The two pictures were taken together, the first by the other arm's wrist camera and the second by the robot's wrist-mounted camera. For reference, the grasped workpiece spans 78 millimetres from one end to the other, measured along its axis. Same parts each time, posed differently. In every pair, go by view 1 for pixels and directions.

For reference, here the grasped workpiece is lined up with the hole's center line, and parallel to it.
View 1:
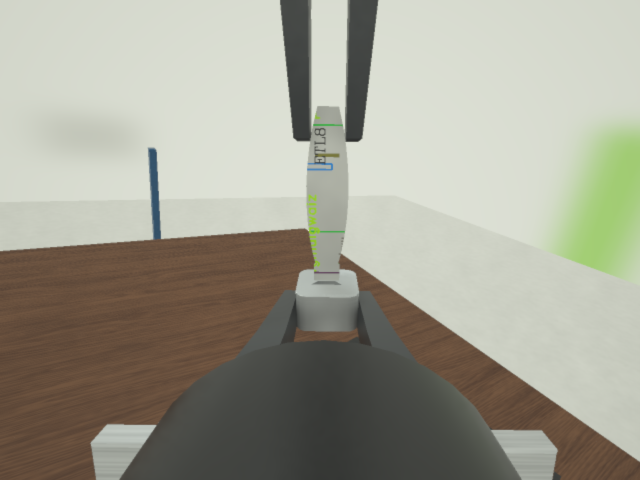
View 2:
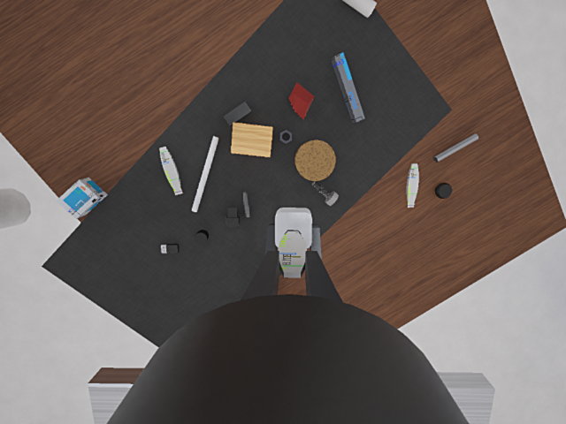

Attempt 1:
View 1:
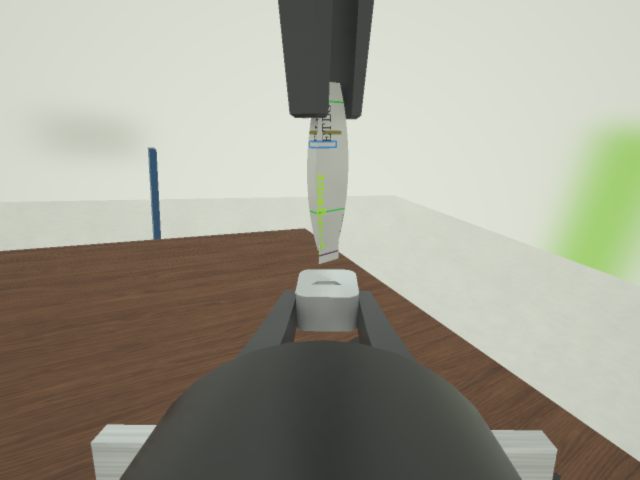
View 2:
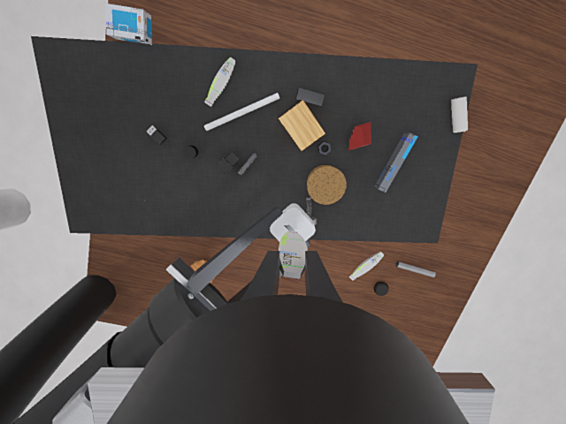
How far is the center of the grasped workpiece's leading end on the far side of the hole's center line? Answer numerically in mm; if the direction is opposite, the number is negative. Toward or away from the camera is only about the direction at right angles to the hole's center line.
1.8
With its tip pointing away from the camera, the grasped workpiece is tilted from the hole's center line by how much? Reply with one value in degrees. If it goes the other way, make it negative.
0
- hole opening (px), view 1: (326, 282)

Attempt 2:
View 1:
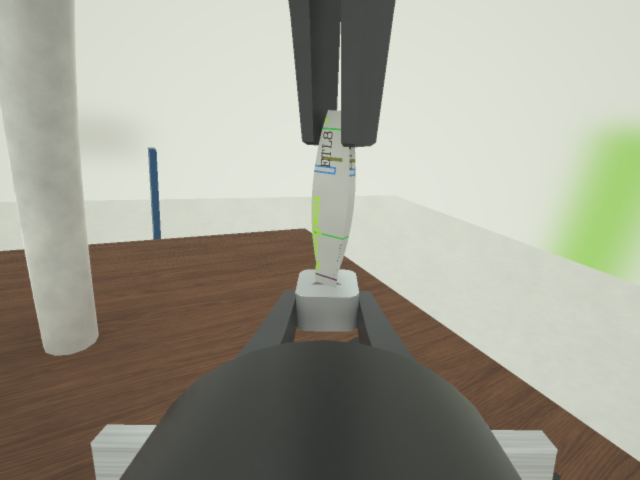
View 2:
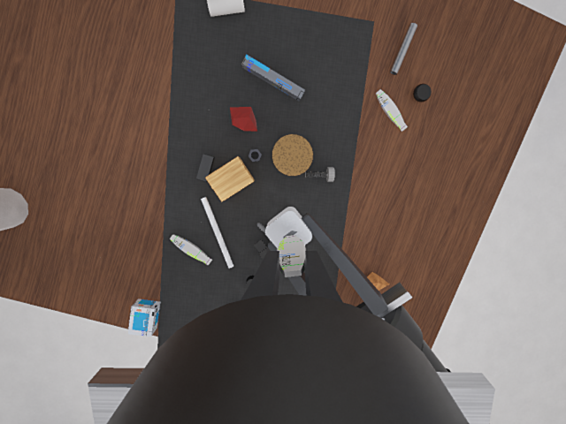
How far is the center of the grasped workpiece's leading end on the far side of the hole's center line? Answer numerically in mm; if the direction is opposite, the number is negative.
-1.8
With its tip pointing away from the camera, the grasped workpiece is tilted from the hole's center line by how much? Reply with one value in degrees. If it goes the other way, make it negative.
-1
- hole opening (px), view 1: (326, 282)

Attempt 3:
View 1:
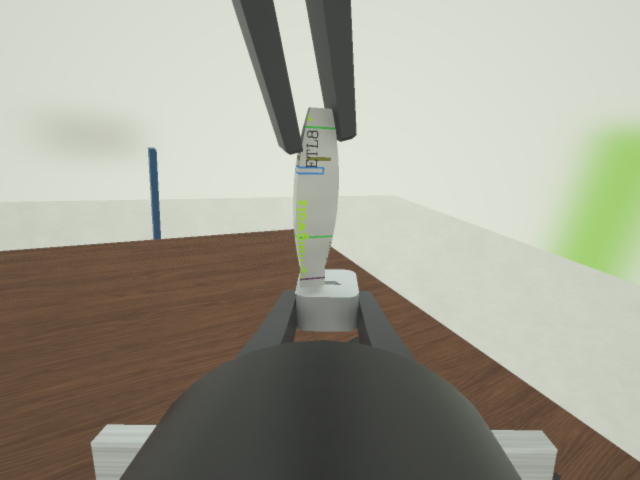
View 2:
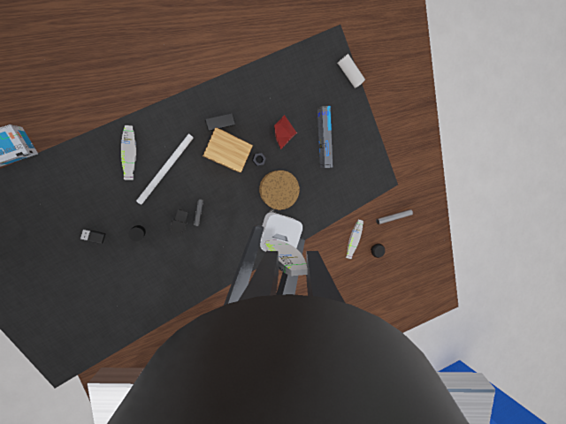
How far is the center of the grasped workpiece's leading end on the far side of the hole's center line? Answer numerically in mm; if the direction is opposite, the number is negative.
-4.5
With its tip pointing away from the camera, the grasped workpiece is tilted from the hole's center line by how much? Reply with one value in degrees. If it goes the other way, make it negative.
1
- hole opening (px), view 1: (326, 282)

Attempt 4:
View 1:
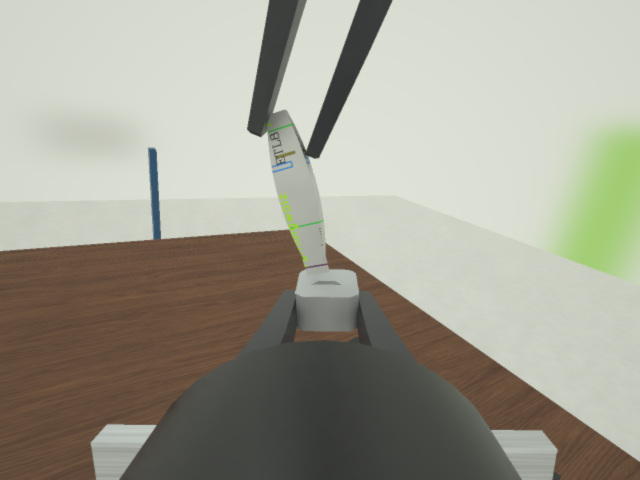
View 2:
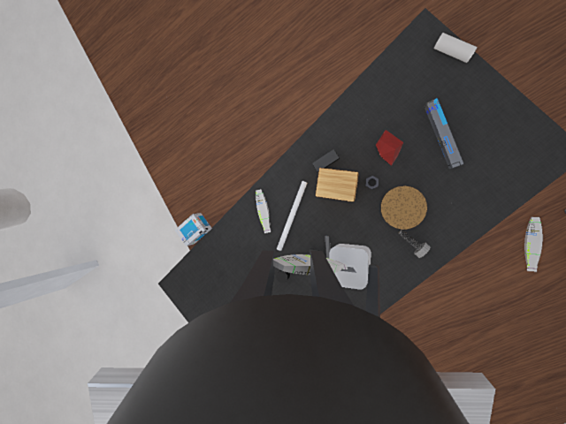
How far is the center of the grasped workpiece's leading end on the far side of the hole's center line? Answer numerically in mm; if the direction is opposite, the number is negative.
4.1
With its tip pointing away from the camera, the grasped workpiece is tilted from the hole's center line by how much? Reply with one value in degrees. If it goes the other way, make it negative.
-9
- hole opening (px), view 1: (326, 282)
